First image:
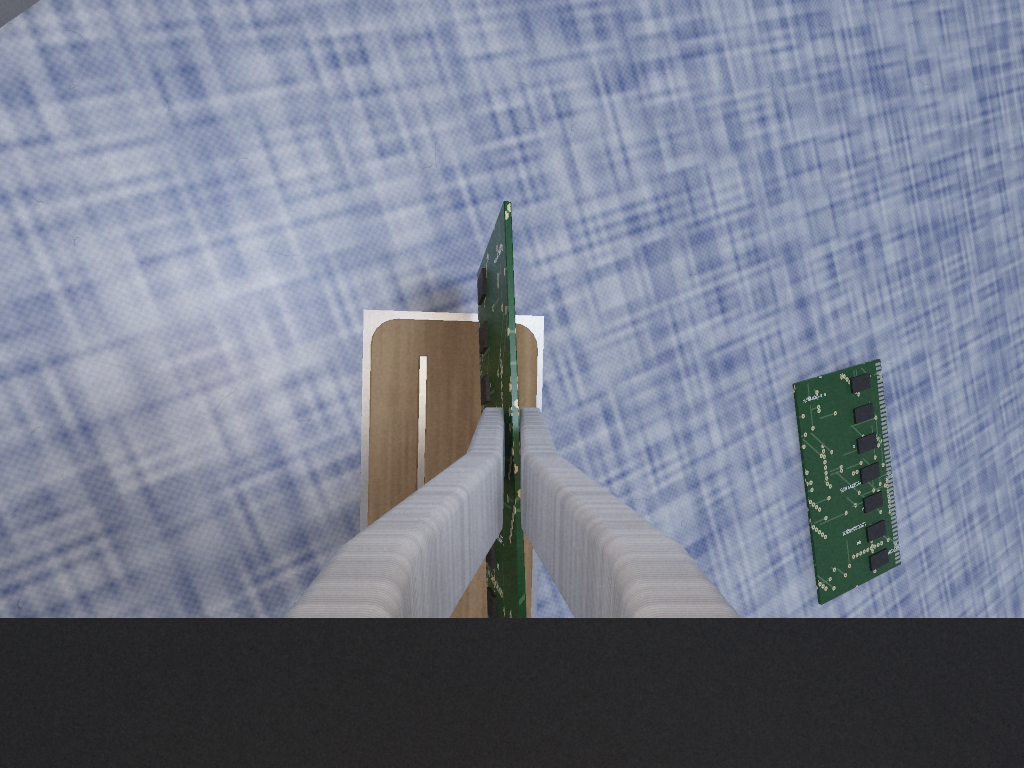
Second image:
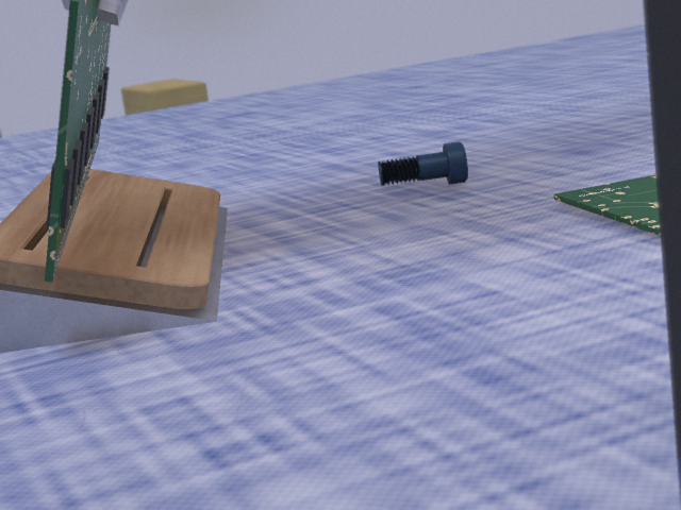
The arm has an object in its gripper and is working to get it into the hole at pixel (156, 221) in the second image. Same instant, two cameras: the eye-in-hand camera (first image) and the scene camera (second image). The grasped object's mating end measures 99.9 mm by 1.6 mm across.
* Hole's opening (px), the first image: (419, 524)
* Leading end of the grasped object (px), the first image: (484, 442)
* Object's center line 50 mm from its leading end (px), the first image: (511, 440)
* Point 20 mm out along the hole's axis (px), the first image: (419, 544)
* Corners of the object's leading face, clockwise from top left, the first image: (477, 283), (482, 283), (492, 610), (487, 611)
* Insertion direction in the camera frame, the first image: [-0.14, -0.03, 0.99]
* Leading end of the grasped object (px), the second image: (75, 201)
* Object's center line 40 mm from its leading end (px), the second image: (92, 33)
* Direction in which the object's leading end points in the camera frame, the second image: [-0.16, 0.93, 0.34]
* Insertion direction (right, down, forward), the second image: [-0.17, 0.96, 0.21]
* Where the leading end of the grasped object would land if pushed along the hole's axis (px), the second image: (72, 230)
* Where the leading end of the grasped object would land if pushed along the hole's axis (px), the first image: (482, 439)
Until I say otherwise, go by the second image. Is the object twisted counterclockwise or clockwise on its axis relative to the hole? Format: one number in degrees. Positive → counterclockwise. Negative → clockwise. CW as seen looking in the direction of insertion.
2
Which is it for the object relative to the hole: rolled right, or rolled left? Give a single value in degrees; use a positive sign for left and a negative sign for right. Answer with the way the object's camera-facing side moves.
-2
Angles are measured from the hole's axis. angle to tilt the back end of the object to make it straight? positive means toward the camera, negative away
-8°
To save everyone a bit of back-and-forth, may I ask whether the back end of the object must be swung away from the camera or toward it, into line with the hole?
Away
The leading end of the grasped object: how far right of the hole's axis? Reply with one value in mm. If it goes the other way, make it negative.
-20.0
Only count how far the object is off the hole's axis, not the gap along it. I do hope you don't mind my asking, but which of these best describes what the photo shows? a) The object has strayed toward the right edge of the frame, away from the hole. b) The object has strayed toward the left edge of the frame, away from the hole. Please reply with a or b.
b
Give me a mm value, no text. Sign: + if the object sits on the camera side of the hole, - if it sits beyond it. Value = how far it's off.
24.1
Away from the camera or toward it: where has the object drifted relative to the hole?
Toward it
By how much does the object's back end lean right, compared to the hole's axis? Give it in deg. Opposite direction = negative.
-1
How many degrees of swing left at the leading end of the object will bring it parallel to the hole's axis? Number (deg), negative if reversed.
1
